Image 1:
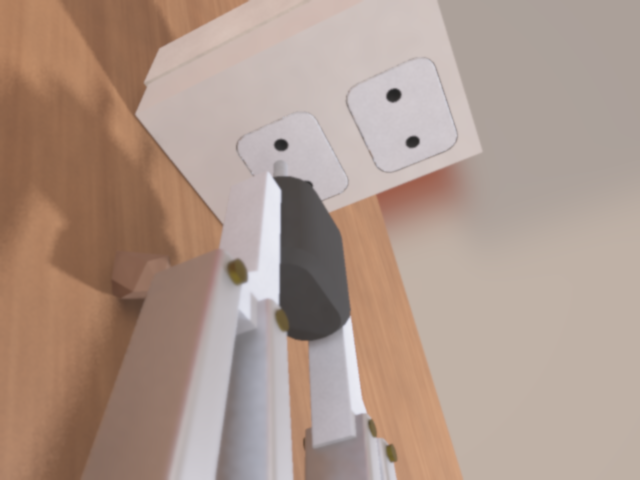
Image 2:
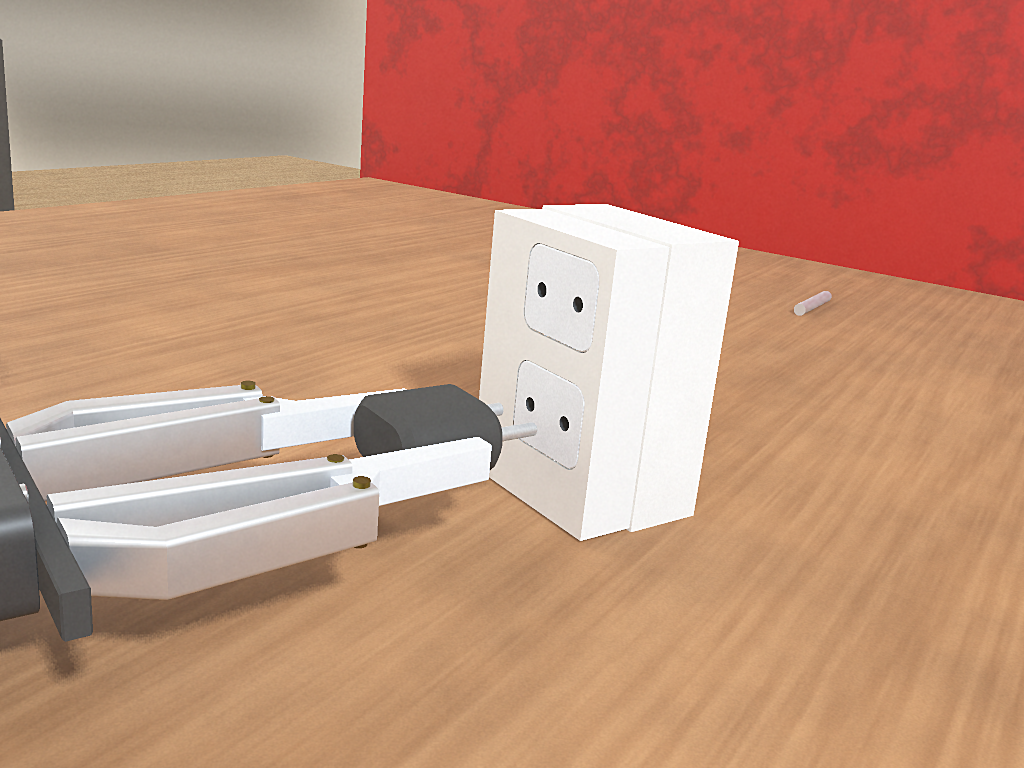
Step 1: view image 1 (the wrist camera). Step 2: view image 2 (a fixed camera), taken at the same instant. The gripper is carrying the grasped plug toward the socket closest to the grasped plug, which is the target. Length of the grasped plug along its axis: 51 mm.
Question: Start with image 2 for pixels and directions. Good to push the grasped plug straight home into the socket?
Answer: Yes. It's lined up and straight, so slide it straight in.
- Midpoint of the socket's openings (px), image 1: [294, 166]
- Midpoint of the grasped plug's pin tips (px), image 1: [294, 186]
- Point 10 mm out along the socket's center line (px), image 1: [294, 183]
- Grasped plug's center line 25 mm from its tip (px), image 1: [295, 237]
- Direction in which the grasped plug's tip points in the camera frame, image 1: [-0.05, -0.67, 0.74]
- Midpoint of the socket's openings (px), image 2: [546, 413]
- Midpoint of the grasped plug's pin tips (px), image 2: [517, 418]
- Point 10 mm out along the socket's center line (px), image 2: [522, 417]
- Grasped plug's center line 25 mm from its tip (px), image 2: [452, 429]
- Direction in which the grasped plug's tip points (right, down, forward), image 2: [0.82, -0.11, 0.57]
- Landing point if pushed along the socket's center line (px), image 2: [546, 413]
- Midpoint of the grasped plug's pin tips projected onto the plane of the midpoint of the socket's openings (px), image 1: [293, 165]
